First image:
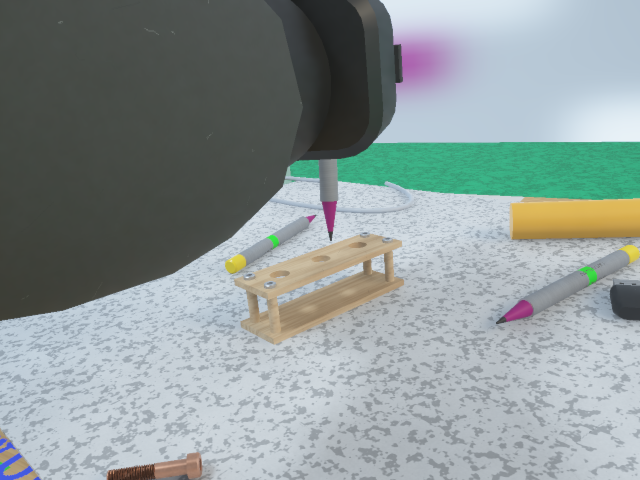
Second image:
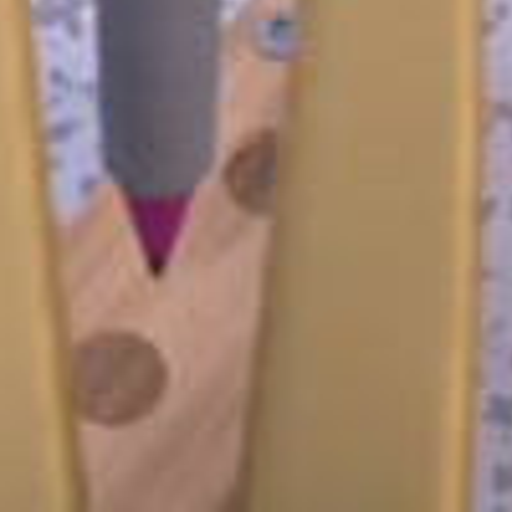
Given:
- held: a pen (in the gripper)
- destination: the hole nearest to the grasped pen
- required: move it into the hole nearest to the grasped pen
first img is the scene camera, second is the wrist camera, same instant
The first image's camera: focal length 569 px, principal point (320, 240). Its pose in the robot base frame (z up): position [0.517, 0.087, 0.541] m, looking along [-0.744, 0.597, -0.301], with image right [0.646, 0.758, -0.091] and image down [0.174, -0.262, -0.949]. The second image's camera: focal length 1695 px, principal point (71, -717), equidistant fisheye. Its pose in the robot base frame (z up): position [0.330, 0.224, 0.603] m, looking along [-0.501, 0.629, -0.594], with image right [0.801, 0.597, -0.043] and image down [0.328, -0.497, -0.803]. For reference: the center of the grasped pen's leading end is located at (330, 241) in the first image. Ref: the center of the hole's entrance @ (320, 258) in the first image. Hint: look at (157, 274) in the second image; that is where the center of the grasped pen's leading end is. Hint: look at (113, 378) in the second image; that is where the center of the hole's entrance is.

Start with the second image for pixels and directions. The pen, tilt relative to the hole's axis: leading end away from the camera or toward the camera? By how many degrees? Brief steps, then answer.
If it were straight, the pen would be seen about 20° from end-on
It's seen about 30° from end-on
Its rear end leans 30 - 20 = 10° away from the camera, so its leading end points toward the camera
So: Toward, 10°
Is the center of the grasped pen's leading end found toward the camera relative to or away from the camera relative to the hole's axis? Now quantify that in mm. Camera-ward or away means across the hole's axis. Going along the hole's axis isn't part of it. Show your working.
The second image: leading end at (157, 274), hole at (113, 378)
The first image: leading end at (330, 241), hole at (320, 258)
Let g be the gap along the axis, d the offset away from the second image's camera, and s the offset to the right in the second image
s ≈ 4.4 mm
In the second image it looks 9.5 mm out along the axis: 0.28 g + 0.96 d - 0.04 s = 9.5
In the first image it looks 8.8 mm out along the axis: 0.94 g + 0.32 d - 0.08 s = 8.8
Solving: g = 7.0 mm, d = 8.0 mm
So: Away, 8.0 mm
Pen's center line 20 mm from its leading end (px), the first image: (329, 203)
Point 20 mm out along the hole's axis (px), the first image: (317, 221)
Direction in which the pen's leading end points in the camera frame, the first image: [0.04, 0.99, 0.14]
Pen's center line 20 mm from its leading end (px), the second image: (157, 159)
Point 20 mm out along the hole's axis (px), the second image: (107, 312)
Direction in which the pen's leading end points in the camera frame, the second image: [0.03, 0.89, 0.45]
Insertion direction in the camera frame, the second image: [0.04, 0.80, 0.59]
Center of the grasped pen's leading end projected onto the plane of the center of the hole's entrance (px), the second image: (157, 298)
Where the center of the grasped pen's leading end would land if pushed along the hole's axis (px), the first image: (332, 253)
